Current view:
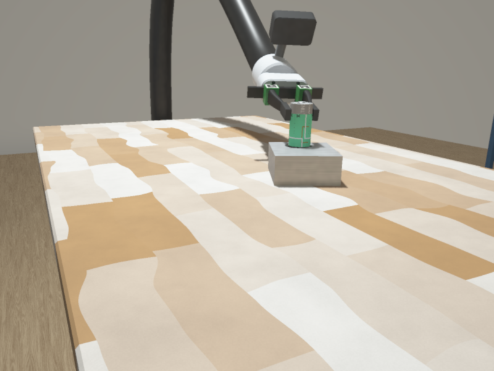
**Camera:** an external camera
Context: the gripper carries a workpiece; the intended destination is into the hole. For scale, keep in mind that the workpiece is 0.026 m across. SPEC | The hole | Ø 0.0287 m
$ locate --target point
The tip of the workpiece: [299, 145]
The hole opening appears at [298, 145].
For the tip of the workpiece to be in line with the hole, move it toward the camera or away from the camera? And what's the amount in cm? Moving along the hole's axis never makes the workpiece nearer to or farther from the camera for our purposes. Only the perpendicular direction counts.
Hard to tell from this view: probably between 2.40 cm toward and 0.30 cm away. A closer look or another angle would help.
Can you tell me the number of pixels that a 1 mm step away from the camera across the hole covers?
0.2
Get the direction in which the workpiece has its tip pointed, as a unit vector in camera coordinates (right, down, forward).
[-0.02, 0.96, 0.27]
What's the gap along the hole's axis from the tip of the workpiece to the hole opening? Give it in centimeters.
0.02 cm
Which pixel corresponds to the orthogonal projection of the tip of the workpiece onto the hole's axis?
[298, 145]
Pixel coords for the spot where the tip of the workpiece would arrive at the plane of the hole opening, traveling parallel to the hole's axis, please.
[299, 145]
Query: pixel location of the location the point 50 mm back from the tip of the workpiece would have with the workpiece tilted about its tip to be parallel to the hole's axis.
[301, 102]
